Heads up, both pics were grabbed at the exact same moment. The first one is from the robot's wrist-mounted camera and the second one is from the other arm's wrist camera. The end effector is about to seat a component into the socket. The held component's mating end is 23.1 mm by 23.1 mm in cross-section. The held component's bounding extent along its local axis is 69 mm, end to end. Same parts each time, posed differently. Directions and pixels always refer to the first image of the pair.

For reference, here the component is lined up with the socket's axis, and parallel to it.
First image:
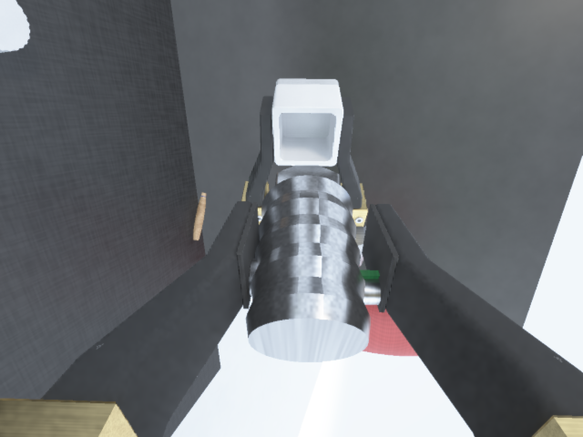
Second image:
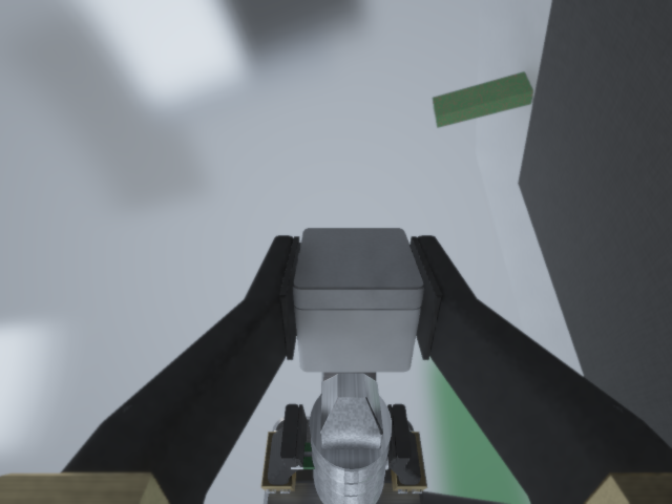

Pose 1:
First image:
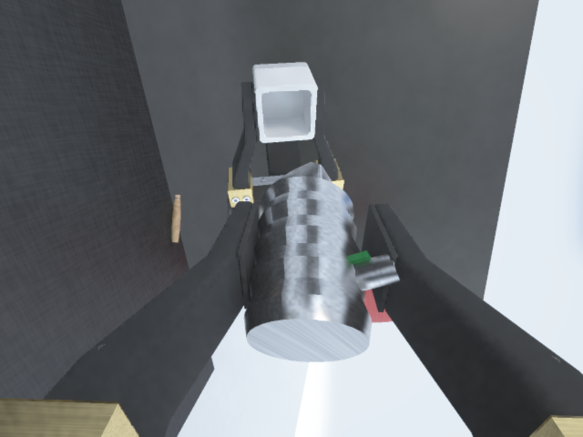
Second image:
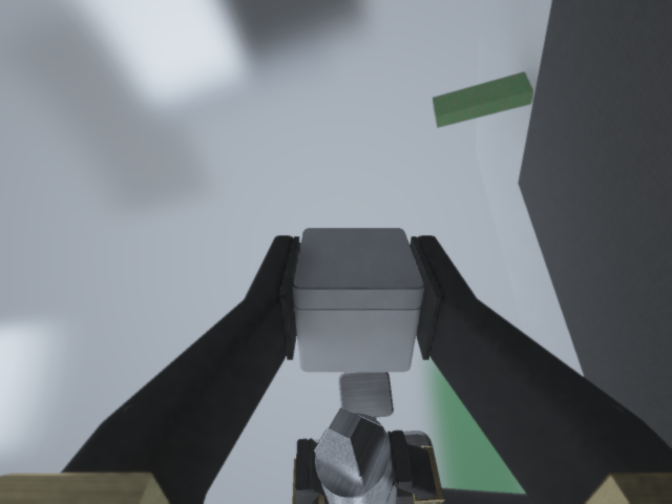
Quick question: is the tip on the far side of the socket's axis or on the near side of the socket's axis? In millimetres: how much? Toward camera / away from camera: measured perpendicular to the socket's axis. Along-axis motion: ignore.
0.7 mm to the near side
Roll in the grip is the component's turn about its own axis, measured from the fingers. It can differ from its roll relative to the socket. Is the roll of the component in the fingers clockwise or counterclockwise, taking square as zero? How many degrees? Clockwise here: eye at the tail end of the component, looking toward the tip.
31 deg counterclockwise
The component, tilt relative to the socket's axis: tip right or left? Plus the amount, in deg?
9 deg right
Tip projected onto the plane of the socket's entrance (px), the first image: (290, 113)
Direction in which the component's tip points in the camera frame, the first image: [0.03, -0.75, 0.66]

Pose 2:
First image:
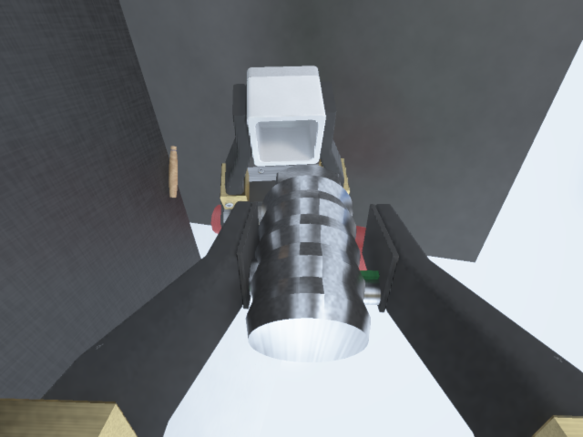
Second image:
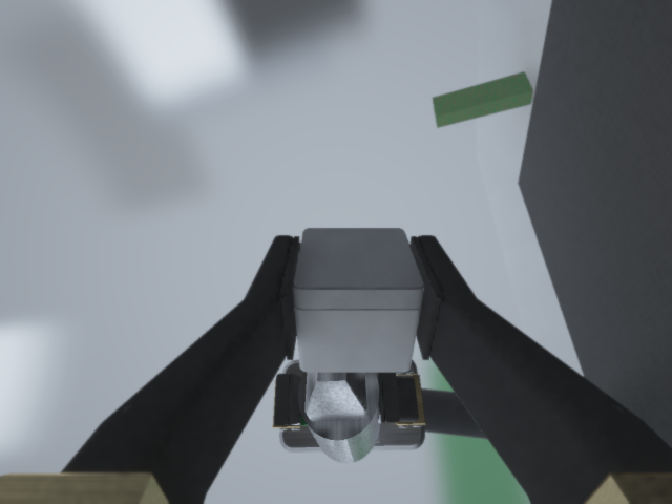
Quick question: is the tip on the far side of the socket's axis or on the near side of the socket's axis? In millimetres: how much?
0.5 mm to the near side
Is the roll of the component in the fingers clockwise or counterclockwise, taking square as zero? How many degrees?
1 deg clockwise
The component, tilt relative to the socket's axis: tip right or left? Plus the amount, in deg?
4 deg right
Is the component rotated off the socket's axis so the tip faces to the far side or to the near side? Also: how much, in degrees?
16 deg to the far side
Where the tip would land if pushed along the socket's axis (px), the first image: (302, 141)
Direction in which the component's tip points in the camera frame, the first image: [0.03, -0.75, 0.66]

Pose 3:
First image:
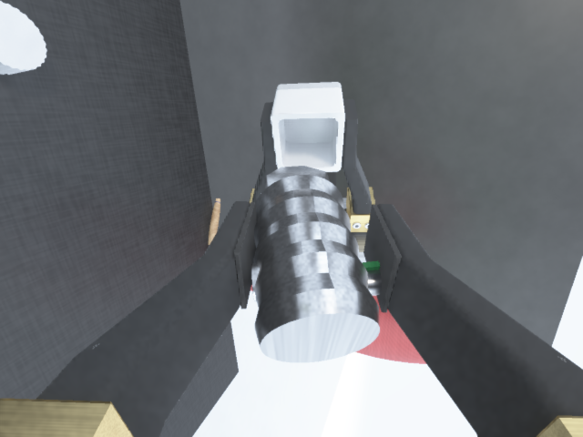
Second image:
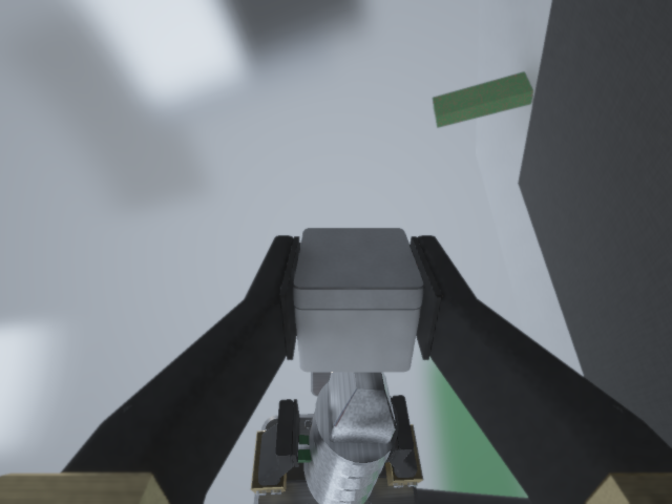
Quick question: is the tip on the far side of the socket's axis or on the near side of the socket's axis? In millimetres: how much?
1.4 mm to the far side
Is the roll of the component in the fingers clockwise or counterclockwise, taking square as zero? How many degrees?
0 deg
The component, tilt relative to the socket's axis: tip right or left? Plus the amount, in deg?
9 deg left
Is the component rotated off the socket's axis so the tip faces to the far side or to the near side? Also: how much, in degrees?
1 deg to the far side
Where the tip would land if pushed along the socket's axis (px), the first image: (295, 147)
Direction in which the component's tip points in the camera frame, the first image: [-0.11, -0.74, 0.67]

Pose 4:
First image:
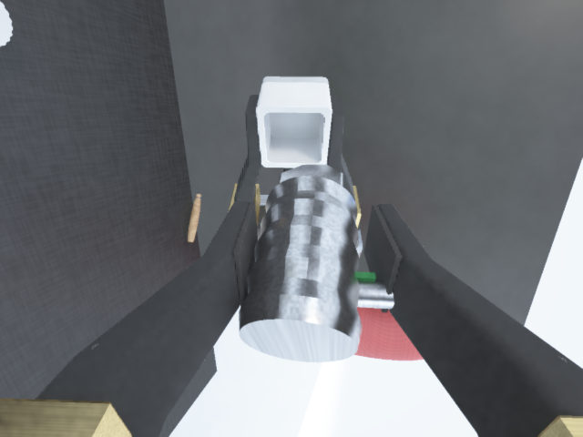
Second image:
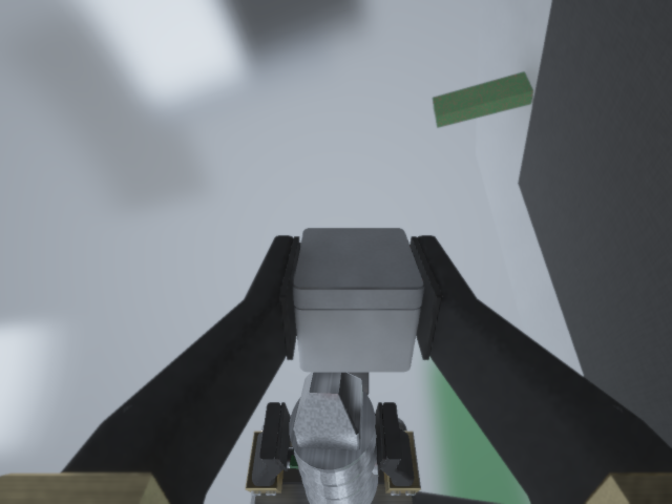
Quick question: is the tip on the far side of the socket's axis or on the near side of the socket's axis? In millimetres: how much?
3.2 mm to the far side
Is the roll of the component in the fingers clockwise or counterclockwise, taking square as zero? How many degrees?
6 deg counterclockwise
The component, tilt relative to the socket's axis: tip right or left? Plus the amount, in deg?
5 deg right
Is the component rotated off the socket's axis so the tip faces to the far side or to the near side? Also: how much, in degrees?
1 deg to the near side
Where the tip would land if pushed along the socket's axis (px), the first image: (313, 146)
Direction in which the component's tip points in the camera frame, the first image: [0.11, -0.76, 0.64]

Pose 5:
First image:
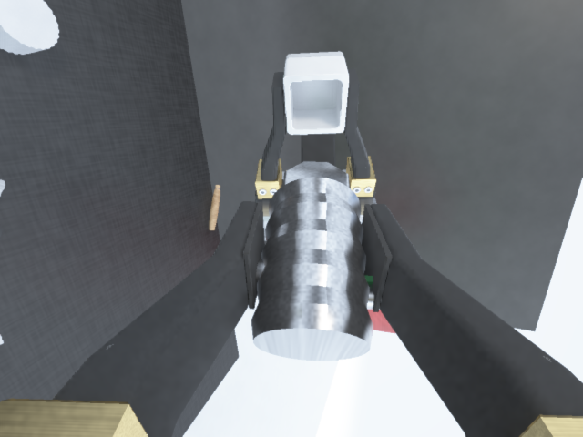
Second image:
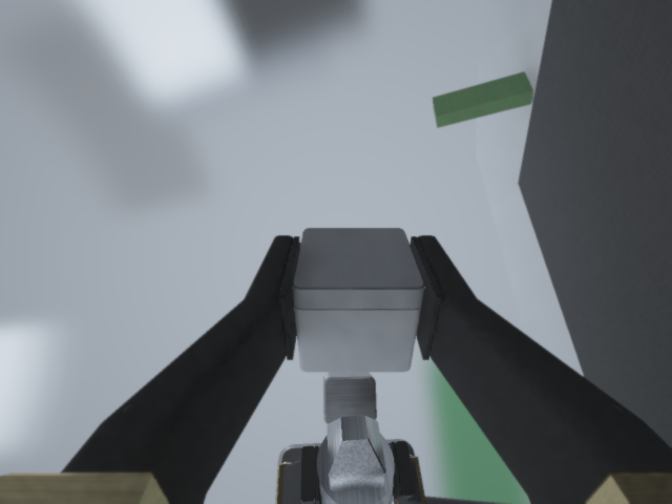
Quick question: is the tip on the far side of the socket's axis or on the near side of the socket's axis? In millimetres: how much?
2.4 mm to the far side
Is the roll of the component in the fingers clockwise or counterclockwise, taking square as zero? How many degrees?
0 deg
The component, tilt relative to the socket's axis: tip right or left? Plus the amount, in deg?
3 deg right
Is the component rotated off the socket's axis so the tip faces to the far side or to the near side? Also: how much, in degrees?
4 deg to the near side
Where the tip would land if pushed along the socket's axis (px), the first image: (313, 111)
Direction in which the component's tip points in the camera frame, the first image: [0.06, -0.80, 0.60]
